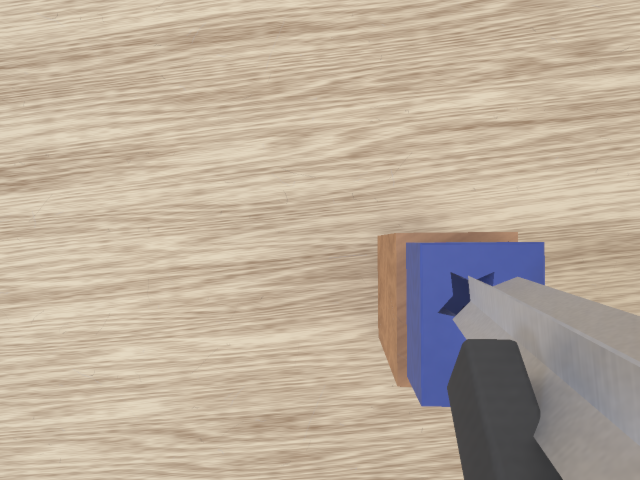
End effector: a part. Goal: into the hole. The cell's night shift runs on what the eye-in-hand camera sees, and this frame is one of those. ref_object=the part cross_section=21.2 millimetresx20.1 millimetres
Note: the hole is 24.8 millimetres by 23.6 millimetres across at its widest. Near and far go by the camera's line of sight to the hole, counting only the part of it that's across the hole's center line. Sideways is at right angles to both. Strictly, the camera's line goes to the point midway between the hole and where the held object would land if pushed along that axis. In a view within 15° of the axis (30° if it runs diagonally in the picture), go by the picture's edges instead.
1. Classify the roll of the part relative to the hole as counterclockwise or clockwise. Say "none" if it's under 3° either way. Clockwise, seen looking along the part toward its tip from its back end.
none
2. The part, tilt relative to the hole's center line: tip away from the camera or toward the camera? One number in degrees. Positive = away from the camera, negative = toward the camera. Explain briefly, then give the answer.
If it were straight, the part would be seen about 21° from end-on
It's seen about 15° from end-on
Its back end leans 21 - 15 = 6° toward the camera, so its tip points away from the camera
Answer: +6
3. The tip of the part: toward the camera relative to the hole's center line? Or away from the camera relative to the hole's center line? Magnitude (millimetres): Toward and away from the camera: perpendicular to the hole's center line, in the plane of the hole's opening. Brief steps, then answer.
Tip at (492, 308), hole at (472, 301)
Gap along the axis ≈ 32.9 mm
Pushed straight in, it lands at (459, 293)
Its miss has a component of 15.1 px toward the camera
Scale that way ≈ 2.87 px/mm
Offset = 15.1 / 2.87 = 5.3 mm
Answer: 5.3 mm toward
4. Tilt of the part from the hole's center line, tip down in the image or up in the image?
up
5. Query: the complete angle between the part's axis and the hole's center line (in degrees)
7
